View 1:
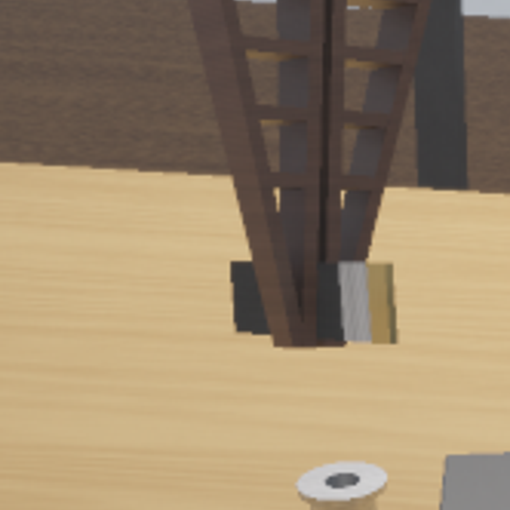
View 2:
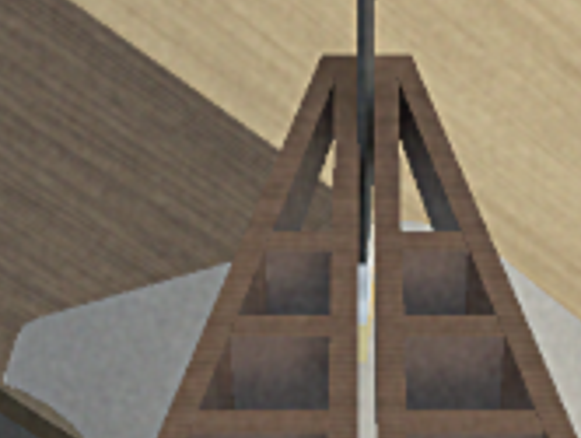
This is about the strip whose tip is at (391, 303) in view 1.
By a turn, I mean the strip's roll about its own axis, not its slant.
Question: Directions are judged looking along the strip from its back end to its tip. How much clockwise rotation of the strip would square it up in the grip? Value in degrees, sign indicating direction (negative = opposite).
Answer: -4.5
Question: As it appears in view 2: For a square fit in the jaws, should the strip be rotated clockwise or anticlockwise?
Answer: anticlockwise
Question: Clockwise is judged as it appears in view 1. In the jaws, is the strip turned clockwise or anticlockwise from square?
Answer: anticlockwise
